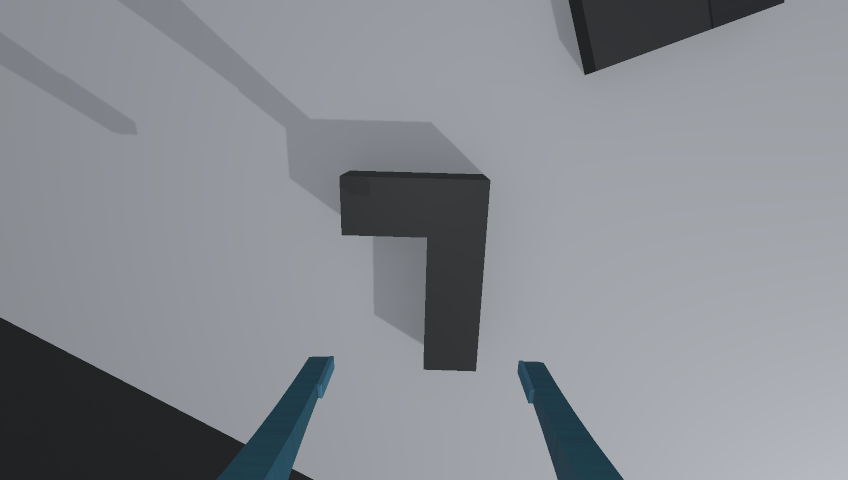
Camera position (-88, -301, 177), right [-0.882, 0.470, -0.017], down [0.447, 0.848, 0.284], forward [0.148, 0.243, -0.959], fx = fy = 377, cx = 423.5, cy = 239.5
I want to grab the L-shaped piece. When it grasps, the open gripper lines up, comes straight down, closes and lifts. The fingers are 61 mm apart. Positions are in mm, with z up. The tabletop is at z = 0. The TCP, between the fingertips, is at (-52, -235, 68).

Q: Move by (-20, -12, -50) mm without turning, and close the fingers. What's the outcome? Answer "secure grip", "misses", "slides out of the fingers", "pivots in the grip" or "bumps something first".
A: secure grip

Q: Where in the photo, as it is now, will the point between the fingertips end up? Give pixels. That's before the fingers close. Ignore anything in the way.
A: (453, 257)
